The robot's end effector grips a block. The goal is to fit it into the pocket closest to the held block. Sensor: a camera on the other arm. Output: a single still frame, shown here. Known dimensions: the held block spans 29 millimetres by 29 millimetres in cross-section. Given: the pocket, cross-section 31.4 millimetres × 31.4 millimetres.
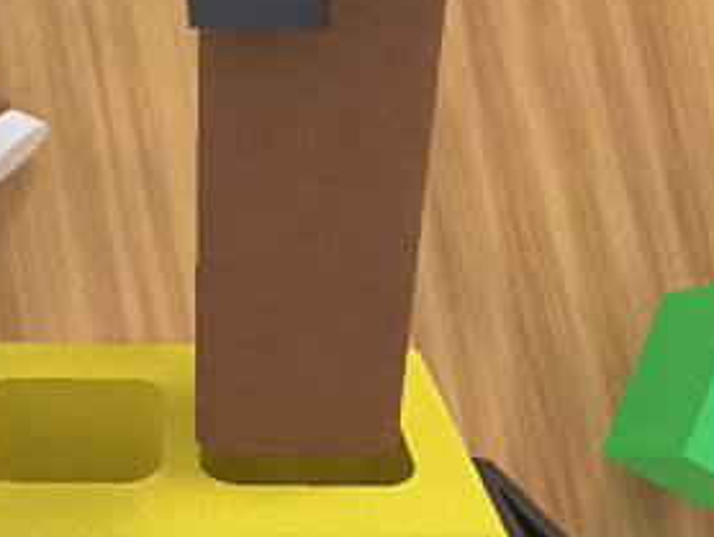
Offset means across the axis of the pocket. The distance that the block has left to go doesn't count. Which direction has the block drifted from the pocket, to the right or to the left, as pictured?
It has drifted to the left.

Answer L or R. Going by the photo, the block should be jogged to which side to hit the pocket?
R

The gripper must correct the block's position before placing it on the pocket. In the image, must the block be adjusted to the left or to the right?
To the right
